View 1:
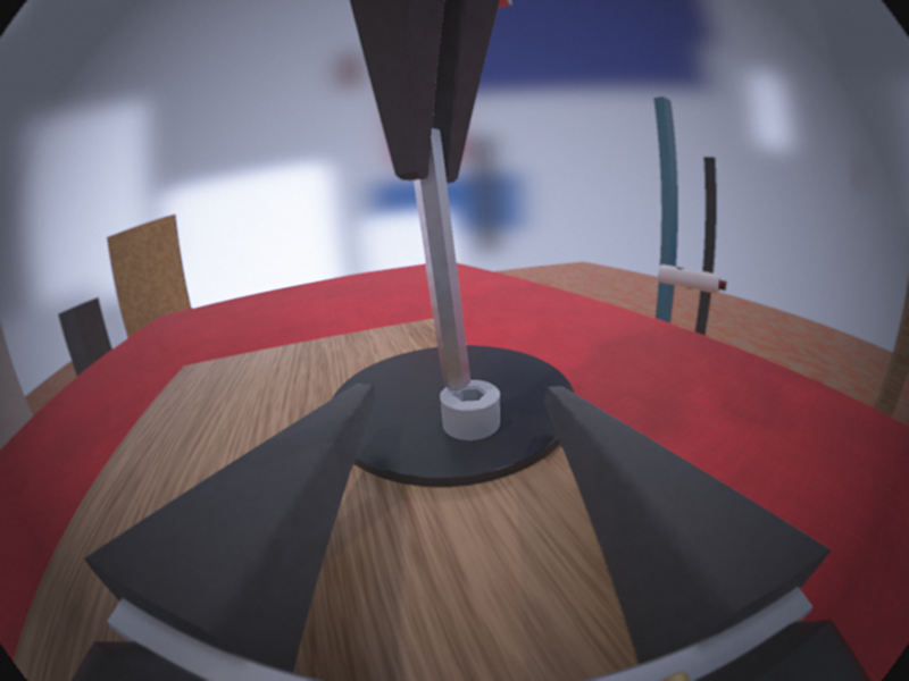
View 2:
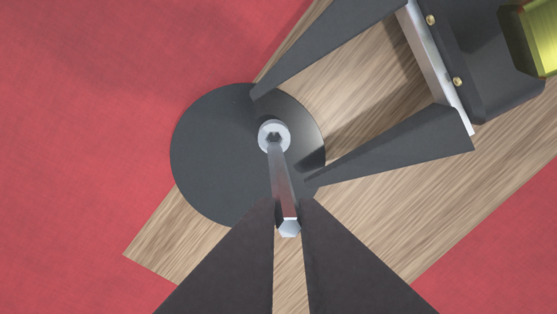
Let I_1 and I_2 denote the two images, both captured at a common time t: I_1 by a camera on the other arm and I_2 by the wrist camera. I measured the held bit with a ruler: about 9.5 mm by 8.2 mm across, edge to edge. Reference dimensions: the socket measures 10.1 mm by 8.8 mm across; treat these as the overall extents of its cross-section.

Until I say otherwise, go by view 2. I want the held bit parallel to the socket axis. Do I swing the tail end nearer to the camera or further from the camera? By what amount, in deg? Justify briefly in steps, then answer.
If it were straight, the held bit would be seen about 17° from end-on
It's seen about 20° from end-on
Its tail end leans 20 - 17 = 3° further from the camera, so its tip points nearer to the camera
=> 3° nearer

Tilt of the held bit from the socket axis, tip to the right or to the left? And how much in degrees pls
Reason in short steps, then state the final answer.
Tip at x=274, y=148
50 mm back along its center line: x=281, y=184
If it were straight, that would be at x=277, y=180
The difference has a component of 4.0 px to the right
At about 2.21 px/mm, that's 4.0 / 2.21 = 1.8 mm
Its tail end leans asin(1.8 / 50) = 2° that way, so its tip points to the left
=> 2° left

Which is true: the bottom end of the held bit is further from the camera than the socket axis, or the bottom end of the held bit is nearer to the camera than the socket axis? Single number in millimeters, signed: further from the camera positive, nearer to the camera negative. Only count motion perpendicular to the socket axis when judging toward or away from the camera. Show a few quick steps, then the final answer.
View 2: tip at x=274, y=148, socket at x=274, y=139
View 1: tip at x=457, y=385, socket at x=469, y=393
Let g be the gap along the axis, d the offset away from view 2's camera, and s the offset to the right in view 2
s ≈ -0.5 mm
In view 2 it looks 5.2 mm out along the axis: 0.27 g + 0.96 d = 5.2
In view 1 it looks 3.1 mm out along the axis: 0.87 g + 0.22 d - 0.45 s = 3.1
Solving: g = 2.1 mm, d = 4.8 mm
=> 4.8
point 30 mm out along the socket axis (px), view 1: x=464, y=308
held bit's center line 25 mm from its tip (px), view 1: x=448, y=316
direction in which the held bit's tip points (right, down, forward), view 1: [0.12, 0.92, 0.36]
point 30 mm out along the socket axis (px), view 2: x=275, y=155
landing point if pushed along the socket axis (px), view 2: x=274, y=147
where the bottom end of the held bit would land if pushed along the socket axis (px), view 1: x=457, y=390

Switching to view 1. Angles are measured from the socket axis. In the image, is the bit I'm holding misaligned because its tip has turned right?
Yes
